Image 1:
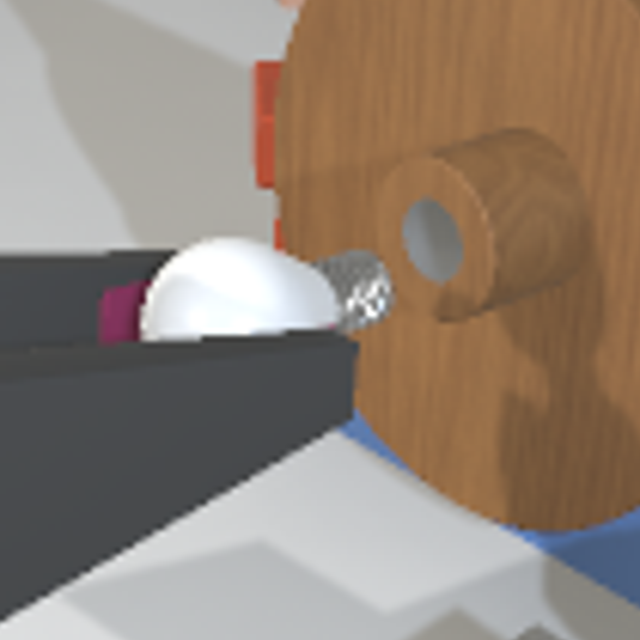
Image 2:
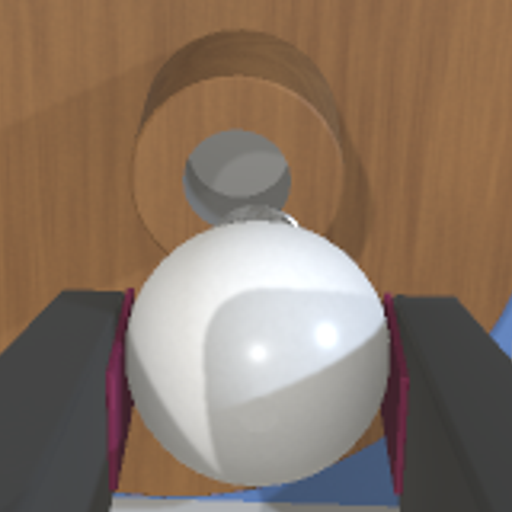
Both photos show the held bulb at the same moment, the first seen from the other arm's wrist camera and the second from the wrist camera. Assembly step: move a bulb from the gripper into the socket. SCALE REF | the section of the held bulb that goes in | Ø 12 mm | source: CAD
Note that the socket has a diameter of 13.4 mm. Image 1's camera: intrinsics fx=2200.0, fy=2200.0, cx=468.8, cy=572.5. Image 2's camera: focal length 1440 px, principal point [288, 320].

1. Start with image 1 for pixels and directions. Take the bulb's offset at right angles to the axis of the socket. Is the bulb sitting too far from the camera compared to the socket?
No
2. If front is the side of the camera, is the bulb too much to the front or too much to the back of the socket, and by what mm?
Too much to the front, 1.0 mm.
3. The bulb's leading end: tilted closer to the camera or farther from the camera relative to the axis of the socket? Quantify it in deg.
Farther, 2 degrees
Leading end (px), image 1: [368, 286]
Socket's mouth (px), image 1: [432, 240]
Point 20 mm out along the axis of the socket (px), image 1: [337, 272]
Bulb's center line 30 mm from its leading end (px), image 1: [216, 332]
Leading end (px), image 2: [256, 251]
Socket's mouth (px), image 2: [236, 181]
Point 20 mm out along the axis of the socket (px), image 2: [233, 244]
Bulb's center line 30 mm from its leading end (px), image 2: [258, 366]
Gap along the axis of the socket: 16.1 mm
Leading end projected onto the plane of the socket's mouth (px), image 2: [257, 200]
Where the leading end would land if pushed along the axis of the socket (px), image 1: [443, 260]
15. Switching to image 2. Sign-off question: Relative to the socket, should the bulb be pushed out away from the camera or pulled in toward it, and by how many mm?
In toward the camera, 2.3 mm
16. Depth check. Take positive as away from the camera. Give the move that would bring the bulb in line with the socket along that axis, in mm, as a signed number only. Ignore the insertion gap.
-2.3
